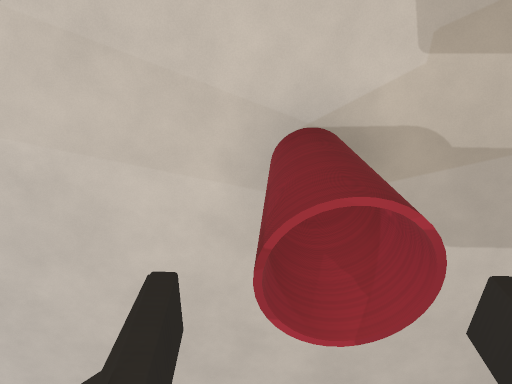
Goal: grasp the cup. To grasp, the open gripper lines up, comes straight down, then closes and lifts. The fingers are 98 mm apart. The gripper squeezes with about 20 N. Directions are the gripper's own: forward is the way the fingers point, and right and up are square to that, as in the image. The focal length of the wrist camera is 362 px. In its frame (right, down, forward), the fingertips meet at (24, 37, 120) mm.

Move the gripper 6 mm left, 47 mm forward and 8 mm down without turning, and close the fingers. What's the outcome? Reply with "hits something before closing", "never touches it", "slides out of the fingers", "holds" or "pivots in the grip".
hits something before closing

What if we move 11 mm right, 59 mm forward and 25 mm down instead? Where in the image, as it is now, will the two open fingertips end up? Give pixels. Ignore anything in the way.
(226, 254) and (419, 256)

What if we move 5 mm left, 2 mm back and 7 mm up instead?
(162, 290) and (471, 294)
